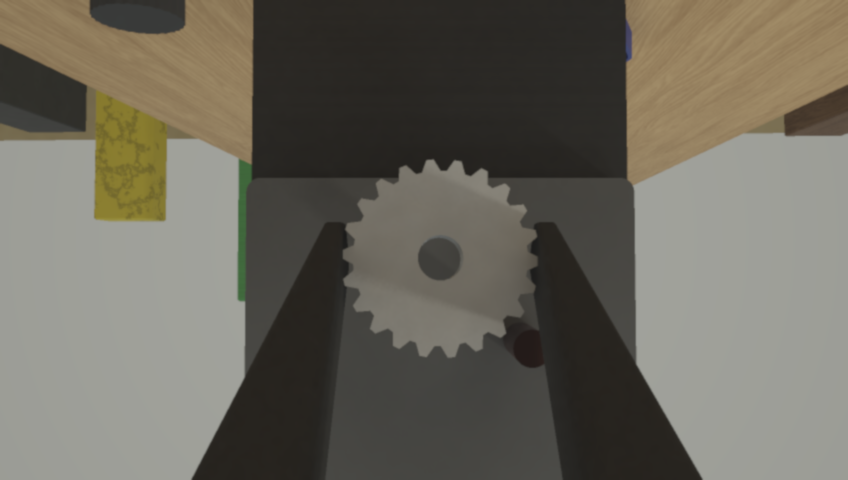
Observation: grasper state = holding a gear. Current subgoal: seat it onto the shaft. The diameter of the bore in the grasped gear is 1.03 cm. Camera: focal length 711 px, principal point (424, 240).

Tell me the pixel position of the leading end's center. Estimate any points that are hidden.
(438, 259)
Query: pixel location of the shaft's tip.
(532, 348)
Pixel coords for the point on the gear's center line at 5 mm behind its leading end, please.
(439, 258)
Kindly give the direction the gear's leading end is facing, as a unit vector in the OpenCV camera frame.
[-0.02, 0.06, 1.00]
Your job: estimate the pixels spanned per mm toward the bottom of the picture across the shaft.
3.9
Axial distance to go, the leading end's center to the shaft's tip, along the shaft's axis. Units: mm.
Hard to tell when looking along the axis: roughly 9 to 29 mm. A look from the side would settle it.
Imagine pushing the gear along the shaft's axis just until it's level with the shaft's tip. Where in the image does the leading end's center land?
(437, 259)
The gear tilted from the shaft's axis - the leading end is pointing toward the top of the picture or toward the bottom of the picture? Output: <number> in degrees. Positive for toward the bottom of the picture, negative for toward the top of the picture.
1
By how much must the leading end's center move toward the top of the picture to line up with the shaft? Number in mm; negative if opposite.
-22.8
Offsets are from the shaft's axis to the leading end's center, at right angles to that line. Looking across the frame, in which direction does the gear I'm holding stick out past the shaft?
To the left.
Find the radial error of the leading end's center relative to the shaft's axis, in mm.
33.2
